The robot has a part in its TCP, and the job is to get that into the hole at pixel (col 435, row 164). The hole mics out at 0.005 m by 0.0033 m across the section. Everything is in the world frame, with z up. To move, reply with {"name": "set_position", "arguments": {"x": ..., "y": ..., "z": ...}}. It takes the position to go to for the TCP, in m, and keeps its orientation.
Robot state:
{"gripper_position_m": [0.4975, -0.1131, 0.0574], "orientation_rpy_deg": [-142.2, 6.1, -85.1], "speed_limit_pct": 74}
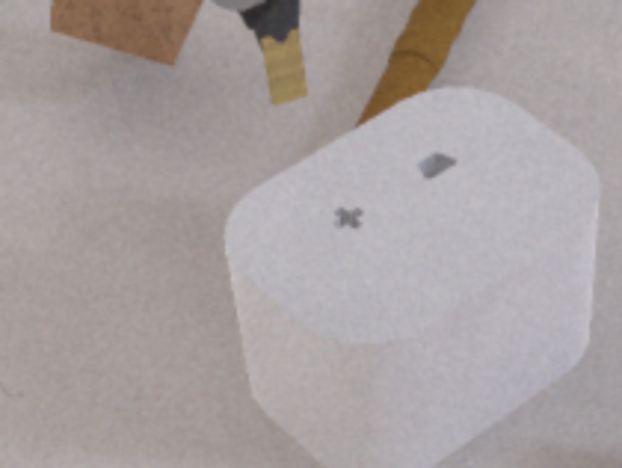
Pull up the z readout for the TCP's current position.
0.0574

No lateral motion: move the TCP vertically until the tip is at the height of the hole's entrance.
{"name": "set_position", "arguments": {"x": 0.4975, "y": -0.1131, "z": 0.0468}}
